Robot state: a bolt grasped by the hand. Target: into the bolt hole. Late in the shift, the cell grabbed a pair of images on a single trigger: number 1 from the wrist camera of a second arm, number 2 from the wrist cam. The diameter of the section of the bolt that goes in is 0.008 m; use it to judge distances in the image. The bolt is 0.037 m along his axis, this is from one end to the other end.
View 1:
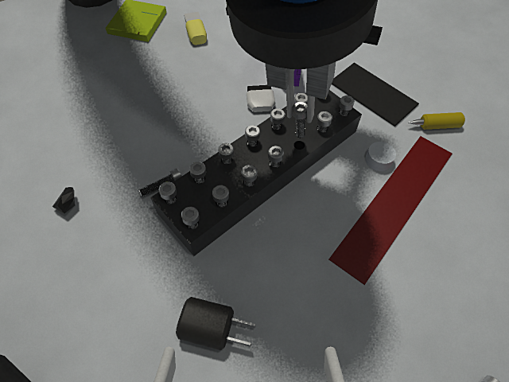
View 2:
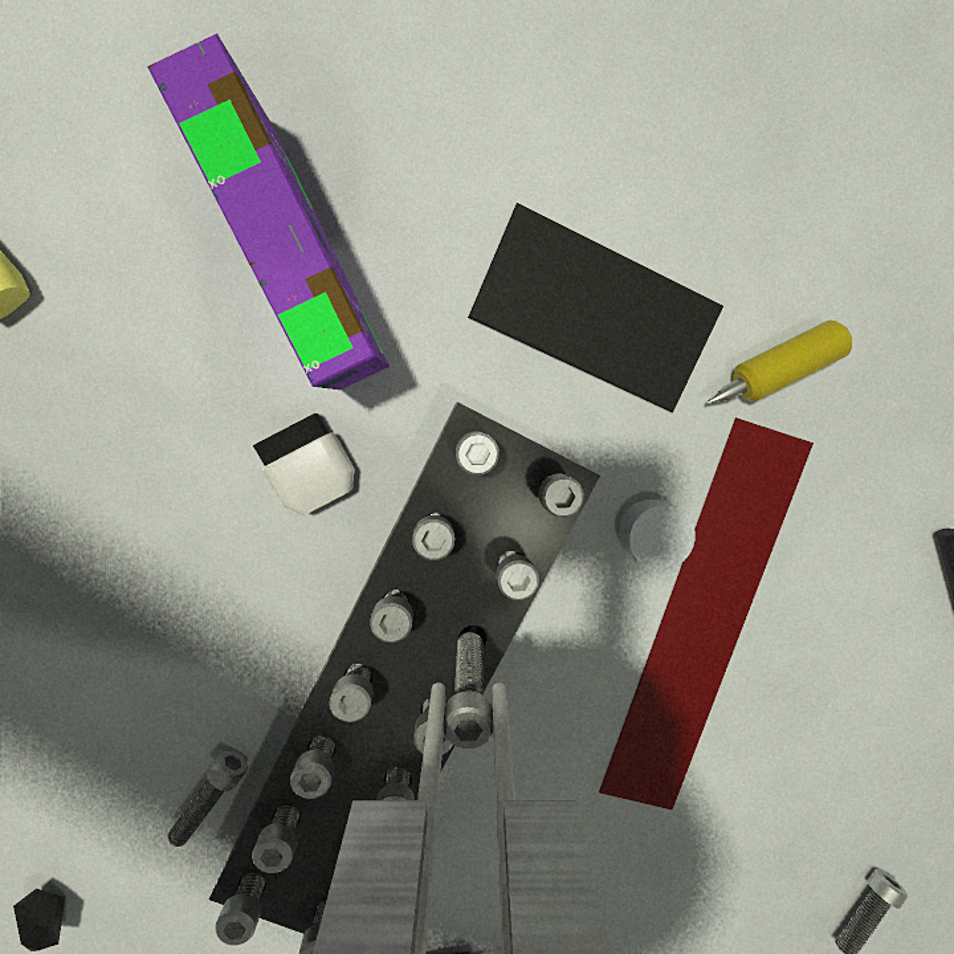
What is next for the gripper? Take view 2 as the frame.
Swing the bolt's back end 5° to the right and 7° nearer to the camera, pivoting on its tip. Move the bolt 1.0 mm to the right and 3.5 mm further from the camera. Then slide it straight in.
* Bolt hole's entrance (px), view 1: (299, 145)
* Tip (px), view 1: (300, 134)
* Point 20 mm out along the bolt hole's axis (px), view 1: (301, 130)
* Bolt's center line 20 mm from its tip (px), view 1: (300, 120)
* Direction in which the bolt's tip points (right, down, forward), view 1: [0.10, 0.44, 0.90]
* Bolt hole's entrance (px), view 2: (472, 638)
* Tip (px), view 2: (470, 642)
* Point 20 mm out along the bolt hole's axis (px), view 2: (476, 669)
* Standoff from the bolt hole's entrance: 9.7 mm
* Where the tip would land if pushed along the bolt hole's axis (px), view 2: (468, 629)
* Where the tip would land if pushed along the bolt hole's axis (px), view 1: (299, 141)
